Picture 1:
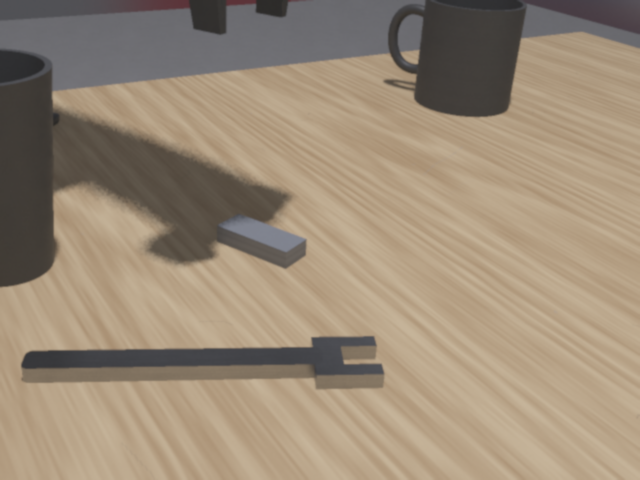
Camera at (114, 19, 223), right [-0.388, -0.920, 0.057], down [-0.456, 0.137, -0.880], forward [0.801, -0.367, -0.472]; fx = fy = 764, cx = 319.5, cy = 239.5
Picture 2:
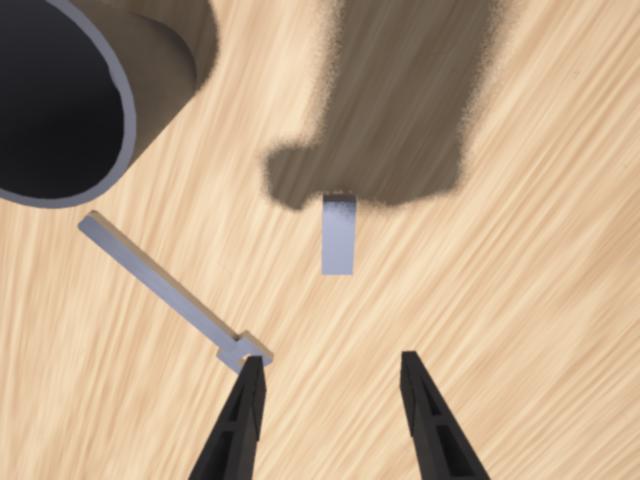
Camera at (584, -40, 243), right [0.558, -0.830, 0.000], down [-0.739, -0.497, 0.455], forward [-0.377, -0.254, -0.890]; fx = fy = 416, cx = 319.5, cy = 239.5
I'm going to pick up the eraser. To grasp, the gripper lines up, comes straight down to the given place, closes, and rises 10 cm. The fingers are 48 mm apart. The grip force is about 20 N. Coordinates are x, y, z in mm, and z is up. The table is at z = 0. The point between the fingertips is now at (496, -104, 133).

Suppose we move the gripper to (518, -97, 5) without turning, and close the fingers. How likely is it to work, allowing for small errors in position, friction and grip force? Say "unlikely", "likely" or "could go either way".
could go either way
